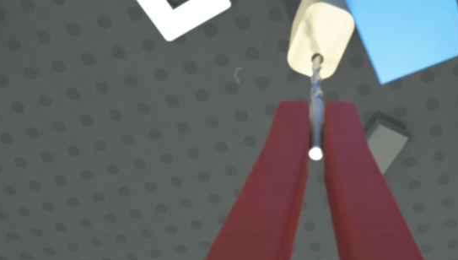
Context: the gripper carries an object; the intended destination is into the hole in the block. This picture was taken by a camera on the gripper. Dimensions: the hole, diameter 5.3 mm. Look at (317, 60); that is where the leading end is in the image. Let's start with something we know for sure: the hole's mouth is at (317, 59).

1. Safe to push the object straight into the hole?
Yes. It's lined up and straight, so slide it straight in.
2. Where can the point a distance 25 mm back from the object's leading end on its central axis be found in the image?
(317, 88)
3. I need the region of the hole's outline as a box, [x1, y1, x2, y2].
[310, 53, 324, 65]
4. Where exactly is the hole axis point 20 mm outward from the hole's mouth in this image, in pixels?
(317, 81)
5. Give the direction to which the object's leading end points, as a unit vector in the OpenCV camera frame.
[0.03, -0.45, 0.89]
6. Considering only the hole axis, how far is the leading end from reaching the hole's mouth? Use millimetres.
1.0 mm
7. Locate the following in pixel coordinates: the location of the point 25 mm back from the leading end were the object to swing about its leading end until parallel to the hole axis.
(317, 88)
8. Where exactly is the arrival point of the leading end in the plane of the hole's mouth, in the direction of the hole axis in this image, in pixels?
(317, 59)
